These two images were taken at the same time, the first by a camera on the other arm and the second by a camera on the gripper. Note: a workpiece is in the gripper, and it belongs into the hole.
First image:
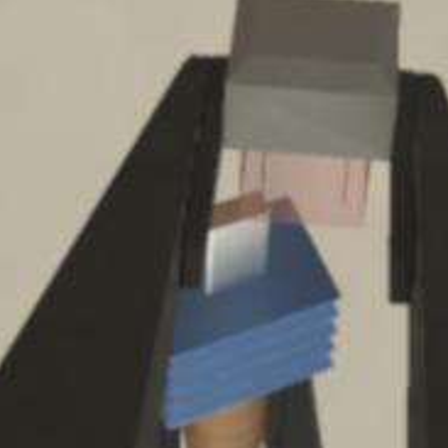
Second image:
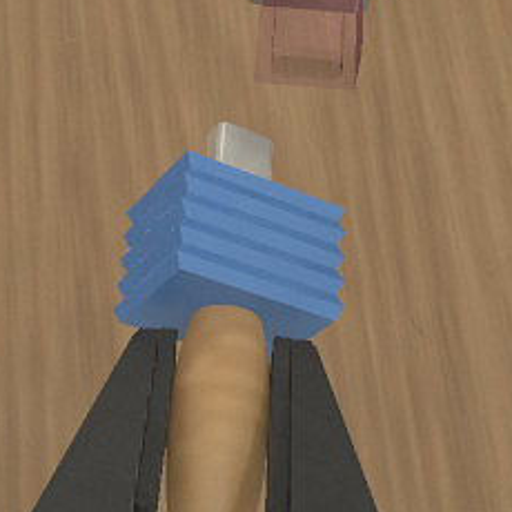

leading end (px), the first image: (234, 210)
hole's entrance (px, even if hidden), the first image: (303, 189)
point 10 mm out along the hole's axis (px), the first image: (298, 247)
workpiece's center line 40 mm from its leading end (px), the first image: (224, 434)
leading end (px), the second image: (241, 136)
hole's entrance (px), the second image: (306, 67)
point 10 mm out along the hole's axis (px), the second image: (303, 141)
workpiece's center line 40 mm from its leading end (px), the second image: (214, 476)
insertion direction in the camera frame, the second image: [0.05, -0.82, 0.57]
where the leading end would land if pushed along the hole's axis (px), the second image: (246, 75)
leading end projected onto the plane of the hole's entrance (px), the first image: (235, 161)
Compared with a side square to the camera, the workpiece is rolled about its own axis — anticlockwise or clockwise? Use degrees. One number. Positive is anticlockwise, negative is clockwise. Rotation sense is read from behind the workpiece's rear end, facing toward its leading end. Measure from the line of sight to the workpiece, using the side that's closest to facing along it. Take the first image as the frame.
-23.0
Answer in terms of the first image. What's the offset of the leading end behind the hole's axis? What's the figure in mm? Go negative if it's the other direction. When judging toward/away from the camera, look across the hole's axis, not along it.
3
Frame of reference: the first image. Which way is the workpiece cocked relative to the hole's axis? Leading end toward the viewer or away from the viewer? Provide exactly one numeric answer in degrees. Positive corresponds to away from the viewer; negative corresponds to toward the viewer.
5.0
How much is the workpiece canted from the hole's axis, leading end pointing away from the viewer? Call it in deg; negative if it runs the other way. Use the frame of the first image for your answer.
5.0
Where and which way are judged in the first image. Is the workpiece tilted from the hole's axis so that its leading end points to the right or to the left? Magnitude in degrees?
right, 0.1°
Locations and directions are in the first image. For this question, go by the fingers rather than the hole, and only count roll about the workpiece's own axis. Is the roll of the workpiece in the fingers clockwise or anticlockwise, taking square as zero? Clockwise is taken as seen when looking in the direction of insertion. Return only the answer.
clockwise
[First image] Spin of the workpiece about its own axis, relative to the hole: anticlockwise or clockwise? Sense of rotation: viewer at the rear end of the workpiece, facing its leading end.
clockwise
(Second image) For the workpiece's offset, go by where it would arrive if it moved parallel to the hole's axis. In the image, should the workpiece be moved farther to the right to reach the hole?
Yes
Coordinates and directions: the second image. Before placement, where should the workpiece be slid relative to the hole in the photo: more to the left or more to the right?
It should be slid more to the right.
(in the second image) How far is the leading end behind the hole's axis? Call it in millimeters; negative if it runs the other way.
3
